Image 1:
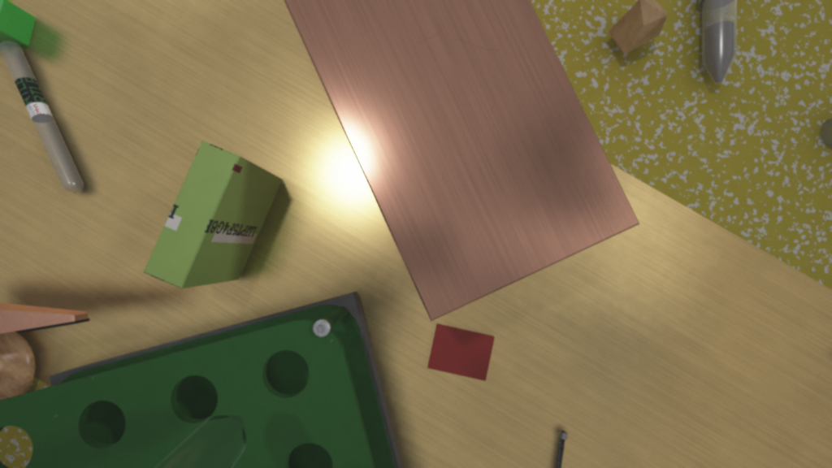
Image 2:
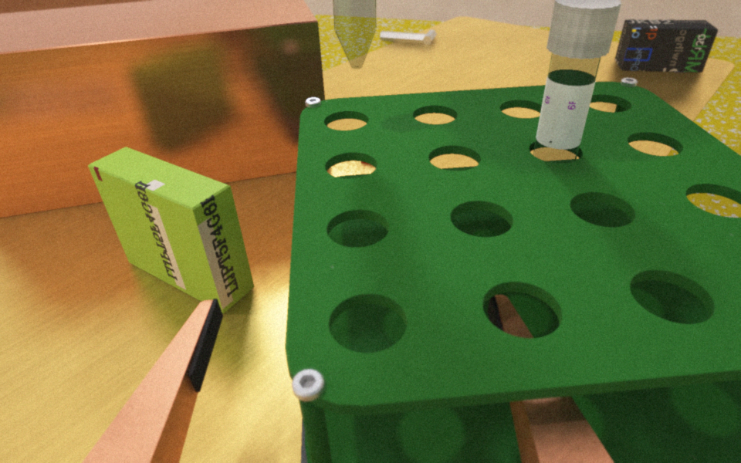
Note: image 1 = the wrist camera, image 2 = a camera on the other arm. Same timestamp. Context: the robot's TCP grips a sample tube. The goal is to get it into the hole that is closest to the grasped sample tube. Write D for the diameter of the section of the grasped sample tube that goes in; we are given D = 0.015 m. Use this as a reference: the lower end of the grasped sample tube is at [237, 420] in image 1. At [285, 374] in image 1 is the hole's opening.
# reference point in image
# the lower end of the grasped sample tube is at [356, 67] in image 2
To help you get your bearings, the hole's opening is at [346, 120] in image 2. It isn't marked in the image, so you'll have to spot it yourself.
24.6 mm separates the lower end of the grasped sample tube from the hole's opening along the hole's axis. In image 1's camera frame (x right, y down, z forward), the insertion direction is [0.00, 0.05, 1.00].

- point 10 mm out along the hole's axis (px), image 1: [276, 383]
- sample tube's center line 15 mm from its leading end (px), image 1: [217, 444]
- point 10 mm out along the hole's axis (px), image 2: [344, 97]
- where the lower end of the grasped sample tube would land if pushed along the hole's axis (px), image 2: [359, 128]
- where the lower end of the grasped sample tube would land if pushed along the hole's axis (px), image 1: [267, 392]

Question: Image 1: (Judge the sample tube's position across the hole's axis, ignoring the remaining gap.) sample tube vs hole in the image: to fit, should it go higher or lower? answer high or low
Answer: high

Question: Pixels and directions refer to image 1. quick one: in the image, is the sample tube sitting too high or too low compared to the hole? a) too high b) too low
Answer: b

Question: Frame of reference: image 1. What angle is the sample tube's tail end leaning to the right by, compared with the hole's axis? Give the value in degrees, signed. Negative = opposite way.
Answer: +4.8

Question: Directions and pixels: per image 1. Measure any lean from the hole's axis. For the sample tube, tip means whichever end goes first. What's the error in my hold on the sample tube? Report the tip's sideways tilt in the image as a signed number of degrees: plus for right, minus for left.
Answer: -4.8°
